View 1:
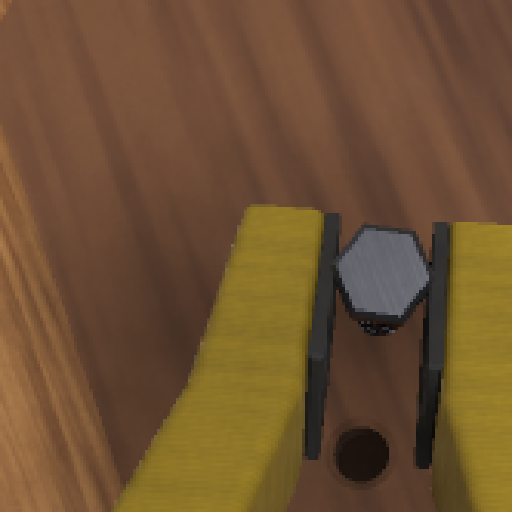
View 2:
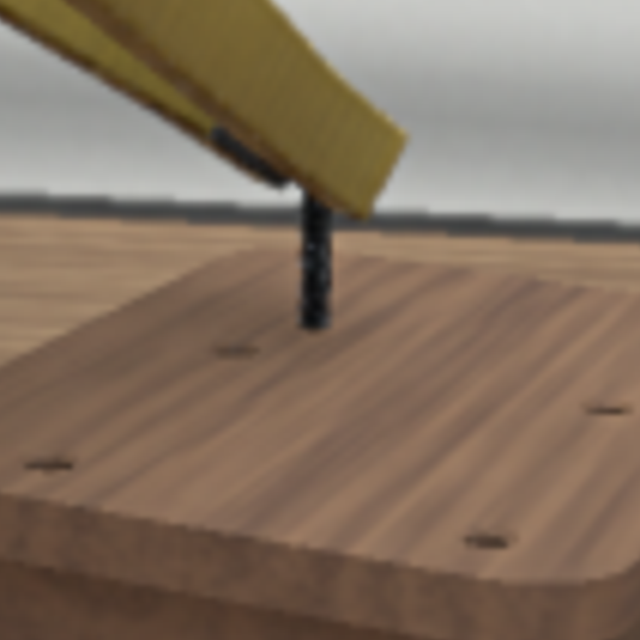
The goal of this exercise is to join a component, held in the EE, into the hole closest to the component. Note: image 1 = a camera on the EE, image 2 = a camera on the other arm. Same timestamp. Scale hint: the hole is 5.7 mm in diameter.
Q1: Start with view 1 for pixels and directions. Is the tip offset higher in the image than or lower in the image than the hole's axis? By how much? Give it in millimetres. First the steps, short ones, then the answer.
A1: Tip at (379, 313), hole at (360, 453)
Gap along the axis ≈ 1.6 mm
Pushed straight in, it lands at (380, 316)
Its miss has a component of 137.1 px up in the image
Scale that way ≈ 9.62 px/mm
Offset = 137.1 / 9.62 = 14.3 mm
Answer: 14.3 mm higher
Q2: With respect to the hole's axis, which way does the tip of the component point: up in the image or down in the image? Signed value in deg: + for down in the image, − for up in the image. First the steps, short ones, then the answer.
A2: Tip at (379, 313)
30 mm back along its center line: (382, 279)
If it were straight, that would be at (363, 249)
The difference has a component of 28.9 px down in the image
At about 11.3 px/mm, that's 28.9 / 11.3 = 2.6 mm
Its rear end leans asin(2.6 / 30) = 5° that way, so its tip points up in the image
Answer: -5
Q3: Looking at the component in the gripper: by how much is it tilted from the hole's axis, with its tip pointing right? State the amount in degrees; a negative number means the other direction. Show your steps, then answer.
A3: Tip at (379, 313)
30 mm back along its center line: (382, 279)
If it were straight, that would be at (363, 249)
The difference has a component of 19.3 px right
At about 11.49 px/mm, that's 19.3 / 11.49 = 1.7 mm
Its rear end leans asin(1.7 / 30) = 3° that way, so its tip points left
Answer: -3
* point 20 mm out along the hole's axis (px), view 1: (347, 431)
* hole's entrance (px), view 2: (233, 349)
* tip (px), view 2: (314, 325)
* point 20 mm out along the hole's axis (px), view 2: (238, 207)
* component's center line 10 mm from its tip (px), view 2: (315, 259)
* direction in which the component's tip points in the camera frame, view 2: [-0.05, 0.90, 0.42]
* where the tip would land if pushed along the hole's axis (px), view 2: (313, 336)
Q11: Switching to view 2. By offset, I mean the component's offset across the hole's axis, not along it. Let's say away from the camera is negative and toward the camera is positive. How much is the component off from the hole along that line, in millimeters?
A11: -9.0 mm
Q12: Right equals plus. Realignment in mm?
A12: -11.2 mm
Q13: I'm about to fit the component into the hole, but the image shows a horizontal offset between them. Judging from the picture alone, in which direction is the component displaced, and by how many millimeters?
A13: Right, 11.2 mm.
